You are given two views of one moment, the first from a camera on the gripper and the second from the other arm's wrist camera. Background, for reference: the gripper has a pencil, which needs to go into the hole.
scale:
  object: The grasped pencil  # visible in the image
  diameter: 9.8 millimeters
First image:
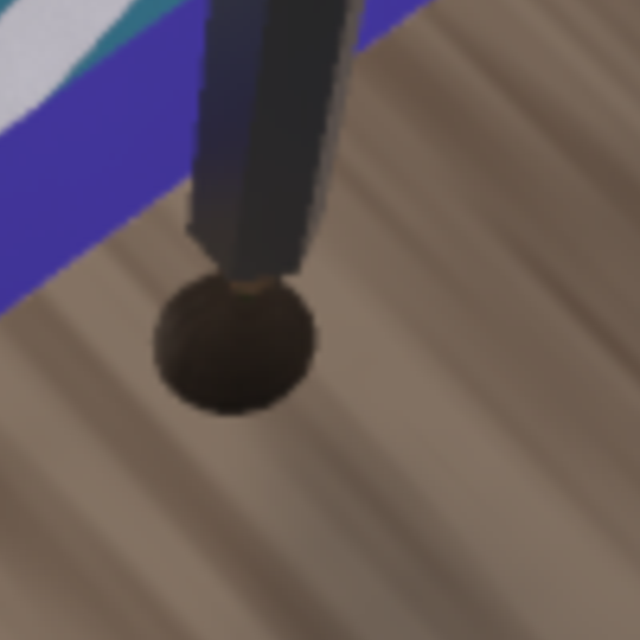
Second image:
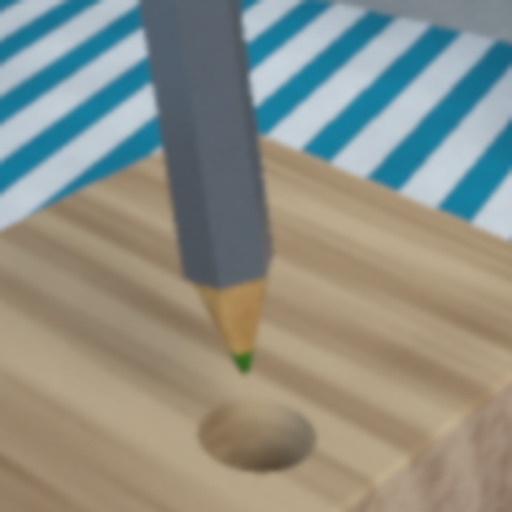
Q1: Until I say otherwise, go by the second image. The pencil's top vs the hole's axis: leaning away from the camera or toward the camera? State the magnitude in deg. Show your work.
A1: If it were straight, the pencil would be seen about 54° from end-on
It's seen about 58° from end-on
Its top leans 58 - 54 = 4° away from the camera, so its leading end points toward the camera
Answer: Away, 4°
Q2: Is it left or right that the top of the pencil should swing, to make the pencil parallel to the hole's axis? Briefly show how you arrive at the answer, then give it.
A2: Leading end at (244, 372)
30 mm back along its center line: (206, 110)
If it were straight, that would be at (258, 116)
The difference has a component of 53.3 px left
At about 10.47 px/mm, that's 53.3 / 10.47 = 5.1 mm
Its top leans asin(5.1 / 30) = 10° that way, so its leading end points right
Answer: Right
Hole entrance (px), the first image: (234, 341)
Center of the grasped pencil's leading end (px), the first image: (245, 292)
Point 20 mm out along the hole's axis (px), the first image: (205, 214)
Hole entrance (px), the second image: (257, 435)
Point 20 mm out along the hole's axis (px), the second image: (266, 278)
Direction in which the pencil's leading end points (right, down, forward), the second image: [0.14, 0.89, 0.44]
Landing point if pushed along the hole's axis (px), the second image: (241, 435)
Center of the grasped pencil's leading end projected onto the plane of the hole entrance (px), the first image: (256, 343)
